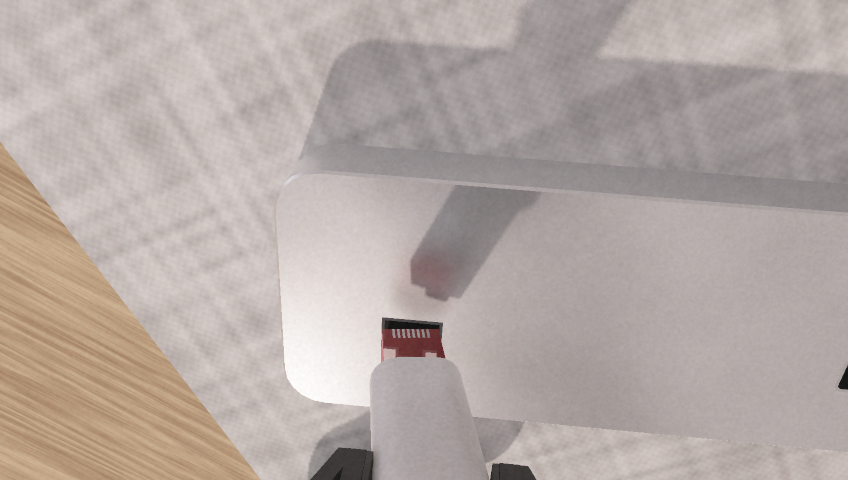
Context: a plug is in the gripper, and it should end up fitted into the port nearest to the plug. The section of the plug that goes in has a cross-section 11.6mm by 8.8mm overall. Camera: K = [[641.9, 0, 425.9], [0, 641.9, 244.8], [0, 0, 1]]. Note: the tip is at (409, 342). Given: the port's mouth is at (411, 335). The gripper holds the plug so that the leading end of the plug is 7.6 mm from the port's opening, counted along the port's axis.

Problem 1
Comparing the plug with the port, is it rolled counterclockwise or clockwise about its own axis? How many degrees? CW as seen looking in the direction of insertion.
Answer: 0°
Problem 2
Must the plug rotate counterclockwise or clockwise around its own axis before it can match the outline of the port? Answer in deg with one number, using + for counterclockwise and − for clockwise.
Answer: 0
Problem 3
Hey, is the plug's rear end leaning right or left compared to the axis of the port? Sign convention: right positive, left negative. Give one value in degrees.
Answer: 9
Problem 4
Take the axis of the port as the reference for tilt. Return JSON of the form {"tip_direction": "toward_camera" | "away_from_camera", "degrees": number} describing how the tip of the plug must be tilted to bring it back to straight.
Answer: {"tip_direction": "toward_camera", "degrees": 9}
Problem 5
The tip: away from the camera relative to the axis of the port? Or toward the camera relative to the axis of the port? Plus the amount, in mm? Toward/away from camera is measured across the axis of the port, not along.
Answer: 3.8 mm toward
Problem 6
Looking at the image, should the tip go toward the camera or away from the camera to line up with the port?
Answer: away
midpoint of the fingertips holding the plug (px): (431, 474)
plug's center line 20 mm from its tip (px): (417, 397)
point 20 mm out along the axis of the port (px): (401, 396)
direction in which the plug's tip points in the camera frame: [-0.10, -0.35, 0.93]
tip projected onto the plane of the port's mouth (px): (412, 321)
